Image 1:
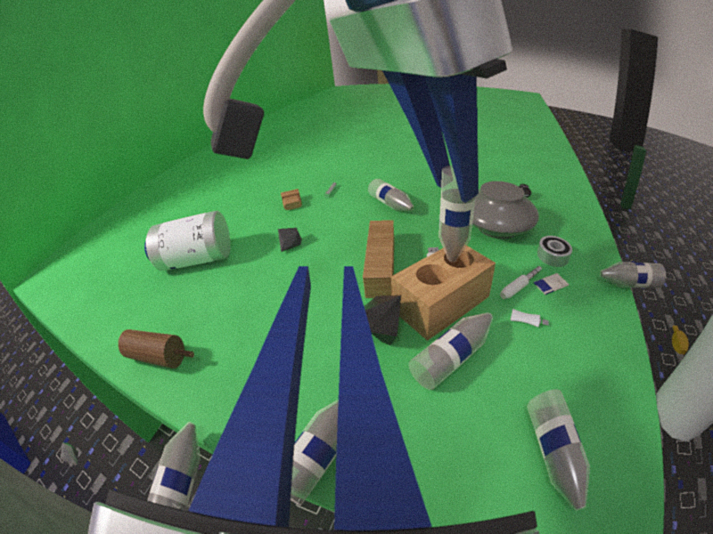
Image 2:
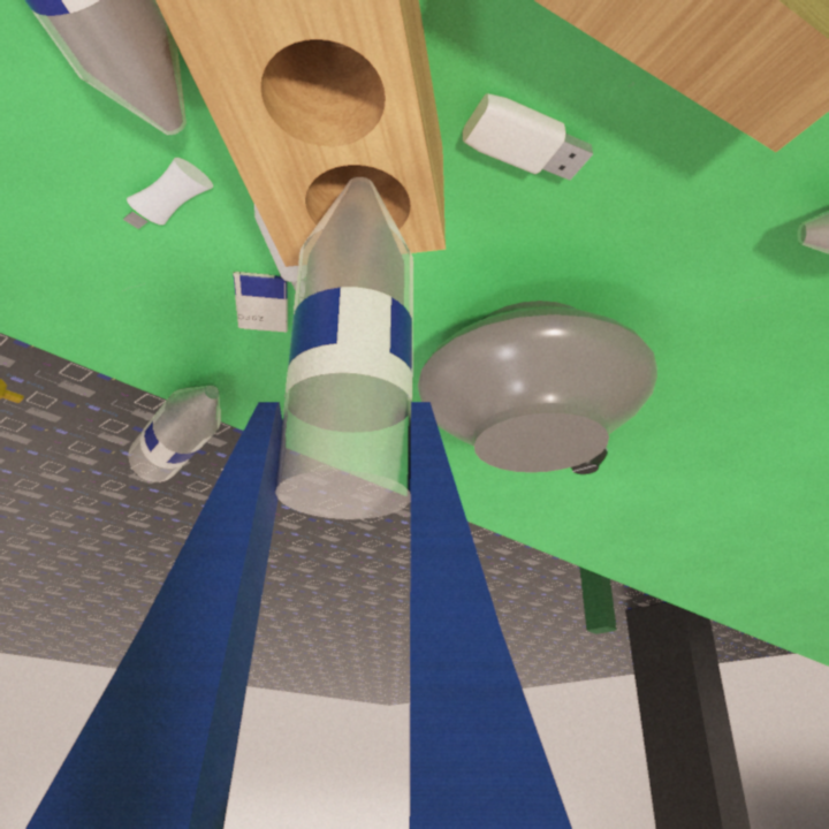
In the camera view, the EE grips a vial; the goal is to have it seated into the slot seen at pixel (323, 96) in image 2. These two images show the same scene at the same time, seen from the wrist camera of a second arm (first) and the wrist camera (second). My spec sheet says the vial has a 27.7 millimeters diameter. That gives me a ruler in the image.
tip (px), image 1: (452, 259)
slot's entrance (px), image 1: (432, 274)
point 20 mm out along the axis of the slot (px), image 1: (432, 255)
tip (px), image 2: (360, 187)
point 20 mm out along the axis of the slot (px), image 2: (318, 158)
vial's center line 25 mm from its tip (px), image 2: (356, 262)
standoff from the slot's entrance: 0.2 mm
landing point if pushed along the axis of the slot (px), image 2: (360, 186)
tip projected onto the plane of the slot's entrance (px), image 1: (452, 260)
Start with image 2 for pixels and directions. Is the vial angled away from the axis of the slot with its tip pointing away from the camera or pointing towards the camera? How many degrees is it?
1° towards
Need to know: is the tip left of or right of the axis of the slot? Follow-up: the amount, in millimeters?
10.4 mm right
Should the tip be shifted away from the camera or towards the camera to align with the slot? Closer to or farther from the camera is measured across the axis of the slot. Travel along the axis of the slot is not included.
towards
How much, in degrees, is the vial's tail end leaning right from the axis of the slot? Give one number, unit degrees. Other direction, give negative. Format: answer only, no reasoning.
0
